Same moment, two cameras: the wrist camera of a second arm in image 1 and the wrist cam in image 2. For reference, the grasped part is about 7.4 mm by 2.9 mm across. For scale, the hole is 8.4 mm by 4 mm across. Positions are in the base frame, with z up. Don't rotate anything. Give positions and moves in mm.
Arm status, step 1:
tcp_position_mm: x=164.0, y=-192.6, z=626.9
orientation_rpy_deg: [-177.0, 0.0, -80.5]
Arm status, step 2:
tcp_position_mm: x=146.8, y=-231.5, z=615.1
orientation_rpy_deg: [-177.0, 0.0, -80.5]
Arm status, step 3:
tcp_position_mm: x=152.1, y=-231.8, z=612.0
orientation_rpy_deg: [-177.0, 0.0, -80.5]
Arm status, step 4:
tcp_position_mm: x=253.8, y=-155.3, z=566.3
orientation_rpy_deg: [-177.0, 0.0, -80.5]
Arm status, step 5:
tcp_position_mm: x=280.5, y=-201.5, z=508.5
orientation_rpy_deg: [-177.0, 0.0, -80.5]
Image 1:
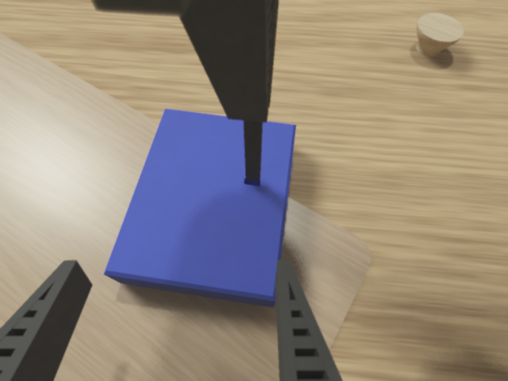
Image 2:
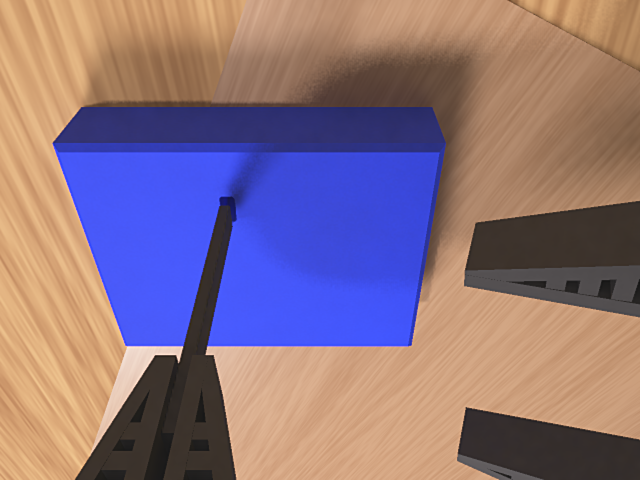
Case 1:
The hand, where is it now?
x=280.5, y=-201.5, z=508.5
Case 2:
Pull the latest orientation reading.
[-177.0, 0.0, -80.5]
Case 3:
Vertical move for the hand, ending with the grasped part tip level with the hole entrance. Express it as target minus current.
x=0.0, y=0.0, z=-3.9
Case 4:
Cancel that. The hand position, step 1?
x=164.0, y=-192.6, z=626.9
